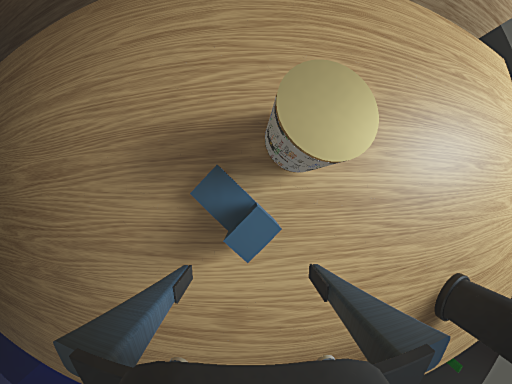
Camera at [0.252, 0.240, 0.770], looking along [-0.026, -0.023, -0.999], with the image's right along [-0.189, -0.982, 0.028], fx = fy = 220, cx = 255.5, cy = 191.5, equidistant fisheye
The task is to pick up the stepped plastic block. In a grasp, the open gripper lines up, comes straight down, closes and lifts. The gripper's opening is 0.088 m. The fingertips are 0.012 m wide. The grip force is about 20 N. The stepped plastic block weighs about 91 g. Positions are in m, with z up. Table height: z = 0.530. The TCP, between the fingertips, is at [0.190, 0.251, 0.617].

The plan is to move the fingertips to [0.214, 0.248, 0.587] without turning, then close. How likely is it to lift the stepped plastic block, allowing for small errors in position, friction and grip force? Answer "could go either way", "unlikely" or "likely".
could go either way

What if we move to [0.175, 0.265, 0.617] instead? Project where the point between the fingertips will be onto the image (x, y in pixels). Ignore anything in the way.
[237, 293]

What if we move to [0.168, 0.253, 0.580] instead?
[253, 279]

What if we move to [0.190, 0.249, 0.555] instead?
[253, 249]

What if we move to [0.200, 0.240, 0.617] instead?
[263, 258]
